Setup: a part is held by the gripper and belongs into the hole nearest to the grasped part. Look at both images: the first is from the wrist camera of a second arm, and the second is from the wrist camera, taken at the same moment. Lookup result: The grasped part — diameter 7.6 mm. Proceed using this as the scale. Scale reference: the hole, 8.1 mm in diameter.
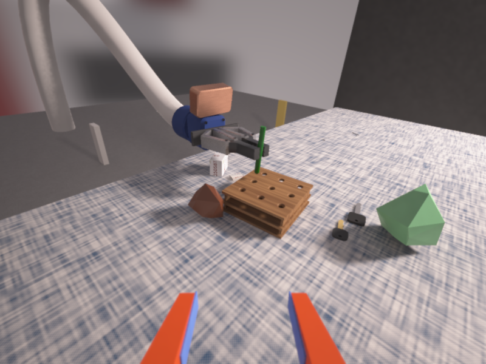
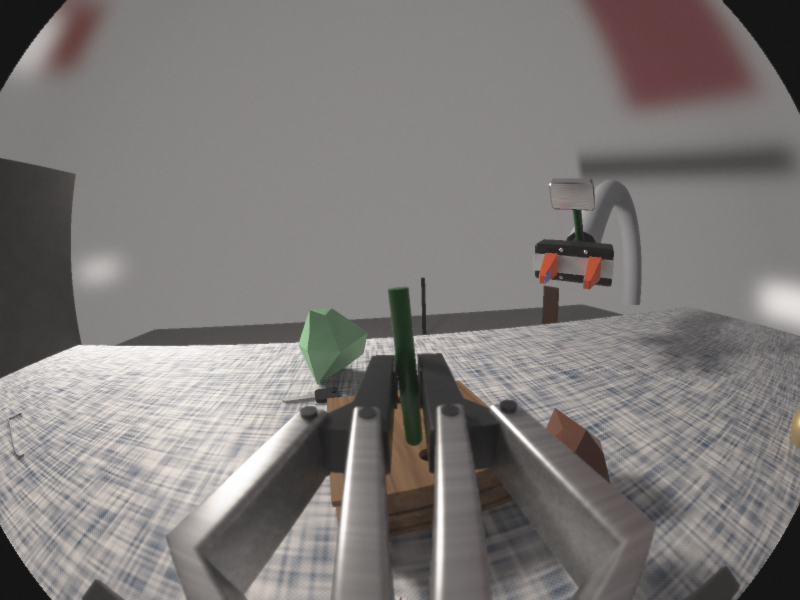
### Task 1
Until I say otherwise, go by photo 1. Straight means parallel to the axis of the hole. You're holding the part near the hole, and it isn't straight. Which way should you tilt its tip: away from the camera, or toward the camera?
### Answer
away

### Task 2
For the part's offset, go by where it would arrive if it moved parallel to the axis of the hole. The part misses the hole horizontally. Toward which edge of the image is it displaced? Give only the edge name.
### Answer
right

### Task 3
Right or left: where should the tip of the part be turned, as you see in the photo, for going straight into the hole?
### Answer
right

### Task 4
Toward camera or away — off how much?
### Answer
6.8 mm away from the camera.

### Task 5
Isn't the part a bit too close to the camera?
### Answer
No
